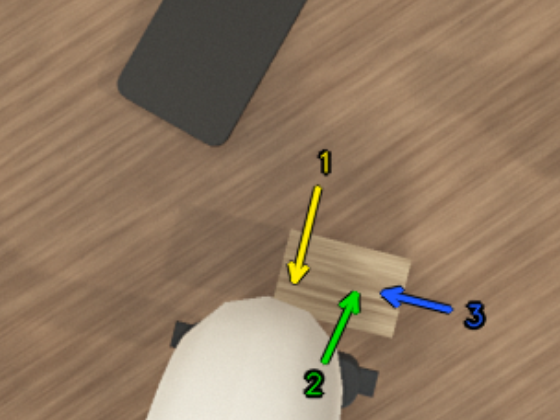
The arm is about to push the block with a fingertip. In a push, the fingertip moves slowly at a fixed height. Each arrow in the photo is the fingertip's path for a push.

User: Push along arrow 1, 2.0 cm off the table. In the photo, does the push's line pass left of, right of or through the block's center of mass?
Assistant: Left of it

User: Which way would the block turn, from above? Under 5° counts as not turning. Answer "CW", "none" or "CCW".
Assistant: CCW
